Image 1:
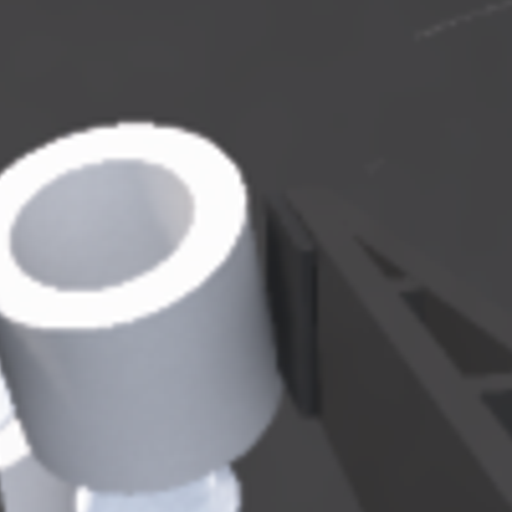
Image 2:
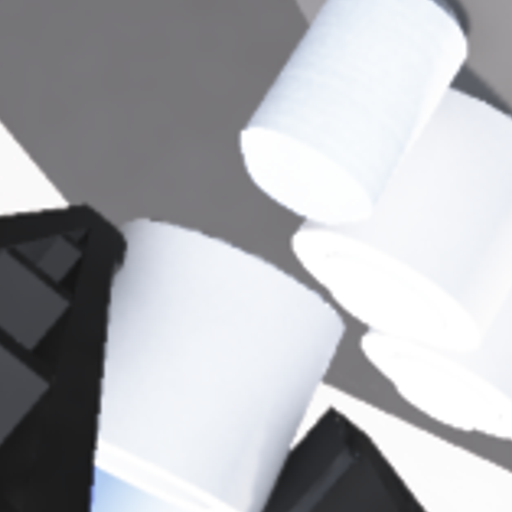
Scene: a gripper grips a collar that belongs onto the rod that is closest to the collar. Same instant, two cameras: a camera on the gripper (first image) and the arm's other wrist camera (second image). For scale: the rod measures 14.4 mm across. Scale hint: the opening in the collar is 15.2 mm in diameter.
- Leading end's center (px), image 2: [233, 277]

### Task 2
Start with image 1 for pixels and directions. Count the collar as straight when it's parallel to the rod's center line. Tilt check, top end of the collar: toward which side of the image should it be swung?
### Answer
Right

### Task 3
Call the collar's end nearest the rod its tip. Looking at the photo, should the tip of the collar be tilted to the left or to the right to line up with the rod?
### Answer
To the left.

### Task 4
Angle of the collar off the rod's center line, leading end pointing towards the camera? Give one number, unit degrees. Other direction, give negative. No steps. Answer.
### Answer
-1
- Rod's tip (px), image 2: [294, 191]
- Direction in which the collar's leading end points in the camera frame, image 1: [0.29, 0.61, 0.74]
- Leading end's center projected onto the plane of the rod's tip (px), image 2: [287, 189]
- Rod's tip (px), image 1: [155, 482]
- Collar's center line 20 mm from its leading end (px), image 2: [140, 471]
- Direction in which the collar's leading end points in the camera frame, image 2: [0.43, -0.87, 0.25]
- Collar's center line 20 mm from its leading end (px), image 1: [101, 225]
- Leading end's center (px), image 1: [150, 395]

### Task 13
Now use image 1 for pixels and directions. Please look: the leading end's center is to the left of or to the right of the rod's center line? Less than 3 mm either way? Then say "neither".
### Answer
neither

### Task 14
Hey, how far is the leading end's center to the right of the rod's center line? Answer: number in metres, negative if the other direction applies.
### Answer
0.0005
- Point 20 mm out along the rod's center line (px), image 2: [185, 367]
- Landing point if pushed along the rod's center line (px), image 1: [160, 476]
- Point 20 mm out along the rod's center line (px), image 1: [134, 318]
